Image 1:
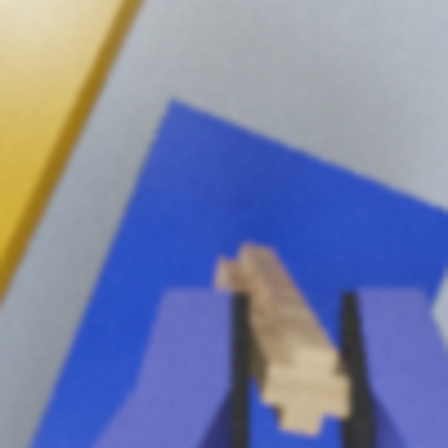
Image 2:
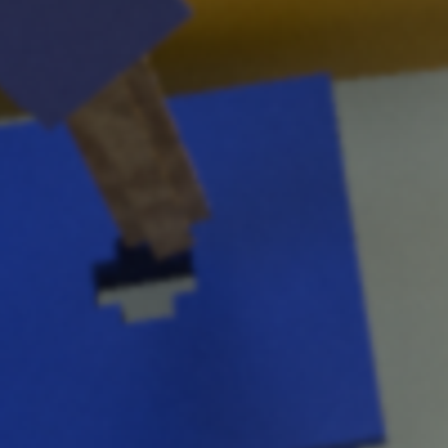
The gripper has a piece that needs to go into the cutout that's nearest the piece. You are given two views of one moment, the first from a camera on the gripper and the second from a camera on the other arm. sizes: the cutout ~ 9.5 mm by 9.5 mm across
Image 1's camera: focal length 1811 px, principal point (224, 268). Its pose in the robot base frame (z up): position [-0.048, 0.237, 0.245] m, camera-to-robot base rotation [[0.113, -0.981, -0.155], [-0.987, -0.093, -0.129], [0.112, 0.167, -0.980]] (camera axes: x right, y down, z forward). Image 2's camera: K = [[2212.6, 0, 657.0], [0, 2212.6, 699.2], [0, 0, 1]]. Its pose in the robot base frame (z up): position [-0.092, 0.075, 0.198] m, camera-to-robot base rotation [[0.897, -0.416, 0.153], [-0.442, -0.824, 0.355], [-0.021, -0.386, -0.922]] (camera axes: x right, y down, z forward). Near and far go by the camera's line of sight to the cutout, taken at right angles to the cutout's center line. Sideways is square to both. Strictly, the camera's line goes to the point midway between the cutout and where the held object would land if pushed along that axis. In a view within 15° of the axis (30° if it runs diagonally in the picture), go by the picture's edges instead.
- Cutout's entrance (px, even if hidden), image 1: (258, 305)
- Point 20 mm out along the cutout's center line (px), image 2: (88, 145)
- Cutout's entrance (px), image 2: (143, 276)
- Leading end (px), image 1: (249, 278)
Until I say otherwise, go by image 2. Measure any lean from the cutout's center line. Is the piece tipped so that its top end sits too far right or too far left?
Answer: left
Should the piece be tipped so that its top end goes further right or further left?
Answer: right
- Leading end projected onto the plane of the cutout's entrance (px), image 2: (174, 243)
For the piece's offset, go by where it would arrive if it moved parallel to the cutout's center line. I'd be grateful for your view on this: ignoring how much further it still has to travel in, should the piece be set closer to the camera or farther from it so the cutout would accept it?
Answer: closer
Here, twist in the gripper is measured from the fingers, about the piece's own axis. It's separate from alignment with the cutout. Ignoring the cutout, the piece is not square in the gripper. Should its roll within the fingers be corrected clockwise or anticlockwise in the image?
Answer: Anticlockwise
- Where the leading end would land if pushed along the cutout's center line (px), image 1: (245, 272)
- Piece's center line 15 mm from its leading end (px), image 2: (117, 116)
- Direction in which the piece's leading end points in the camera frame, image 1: [-0.10, -0.21, 0.97]
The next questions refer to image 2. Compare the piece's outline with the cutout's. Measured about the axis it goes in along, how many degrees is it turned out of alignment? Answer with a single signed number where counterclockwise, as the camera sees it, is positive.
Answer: +10.3 degrees
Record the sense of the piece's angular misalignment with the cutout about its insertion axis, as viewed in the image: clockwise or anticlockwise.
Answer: anticlockwise
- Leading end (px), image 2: (164, 217)
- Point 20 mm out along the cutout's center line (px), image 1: (280, 337)
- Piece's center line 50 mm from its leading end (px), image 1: (306, 387)
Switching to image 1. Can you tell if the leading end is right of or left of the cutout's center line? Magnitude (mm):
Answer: Left, 1.6 mm
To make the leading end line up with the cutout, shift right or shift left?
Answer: Right
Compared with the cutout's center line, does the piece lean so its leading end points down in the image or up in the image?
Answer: Up
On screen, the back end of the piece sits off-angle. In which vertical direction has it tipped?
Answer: Down
